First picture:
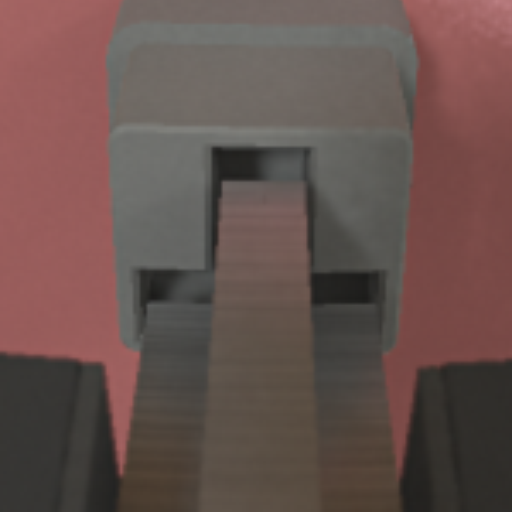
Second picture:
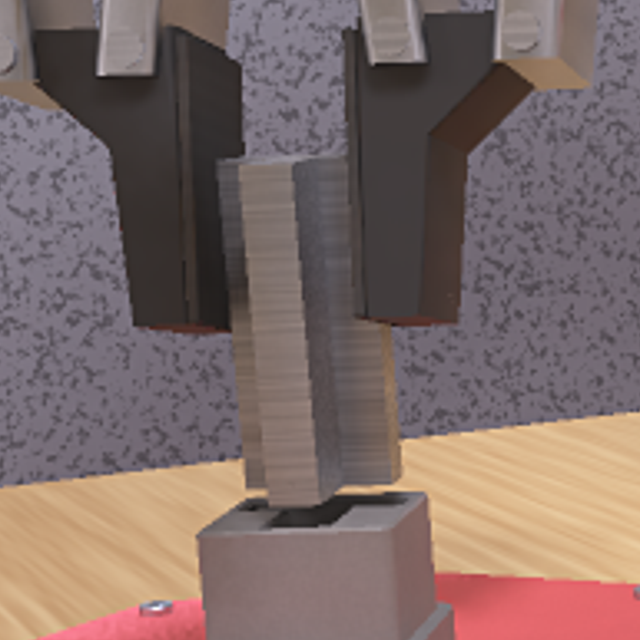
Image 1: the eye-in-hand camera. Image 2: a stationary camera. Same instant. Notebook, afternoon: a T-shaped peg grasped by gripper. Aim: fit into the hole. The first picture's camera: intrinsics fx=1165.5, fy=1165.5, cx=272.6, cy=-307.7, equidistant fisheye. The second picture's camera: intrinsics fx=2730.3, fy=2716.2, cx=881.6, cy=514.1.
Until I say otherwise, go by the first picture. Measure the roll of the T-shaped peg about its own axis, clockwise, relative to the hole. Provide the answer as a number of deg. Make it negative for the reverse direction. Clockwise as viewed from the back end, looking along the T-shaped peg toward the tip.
0
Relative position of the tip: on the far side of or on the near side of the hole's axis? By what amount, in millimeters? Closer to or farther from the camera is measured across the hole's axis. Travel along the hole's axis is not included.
Far side, 0.6 mm
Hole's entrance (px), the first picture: (259, 252)
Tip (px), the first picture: (262, 274)
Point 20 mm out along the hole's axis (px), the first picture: (256, 423)
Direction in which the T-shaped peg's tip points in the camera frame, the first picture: [0.00, -0.15, 0.99]
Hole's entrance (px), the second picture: (315, 511)
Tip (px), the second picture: (312, 492)
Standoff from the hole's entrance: 2.2 mm
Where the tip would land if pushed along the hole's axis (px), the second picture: (314, 510)
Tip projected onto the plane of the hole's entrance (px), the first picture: (262, 258)
